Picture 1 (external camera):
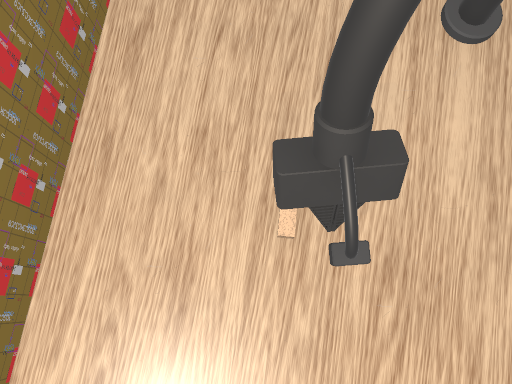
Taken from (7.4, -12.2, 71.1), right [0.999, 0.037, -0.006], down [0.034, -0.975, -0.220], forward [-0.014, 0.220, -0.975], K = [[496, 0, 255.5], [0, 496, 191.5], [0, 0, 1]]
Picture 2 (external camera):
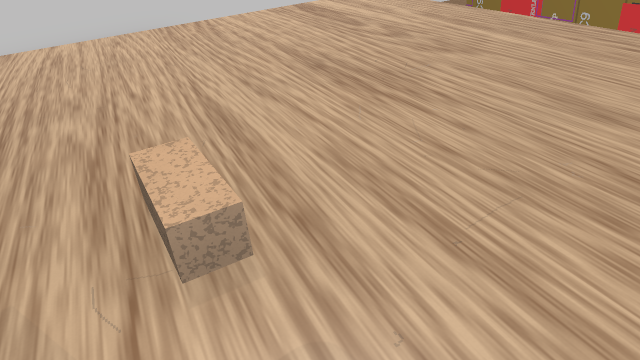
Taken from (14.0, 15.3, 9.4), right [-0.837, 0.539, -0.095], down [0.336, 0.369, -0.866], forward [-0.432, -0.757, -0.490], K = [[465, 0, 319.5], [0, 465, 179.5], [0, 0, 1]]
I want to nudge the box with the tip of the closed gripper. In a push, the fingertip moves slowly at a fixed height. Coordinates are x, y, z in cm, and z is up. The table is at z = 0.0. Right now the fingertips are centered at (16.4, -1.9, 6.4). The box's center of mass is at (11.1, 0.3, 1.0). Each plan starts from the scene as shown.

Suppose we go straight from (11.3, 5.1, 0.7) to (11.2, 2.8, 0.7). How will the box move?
It slides along with almost no turn.

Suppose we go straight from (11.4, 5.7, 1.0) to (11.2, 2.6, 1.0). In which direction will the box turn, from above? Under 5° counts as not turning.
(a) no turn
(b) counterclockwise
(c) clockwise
a

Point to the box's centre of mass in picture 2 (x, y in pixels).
(185, 199)

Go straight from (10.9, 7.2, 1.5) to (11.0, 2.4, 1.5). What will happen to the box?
It slides along with almost no turn.
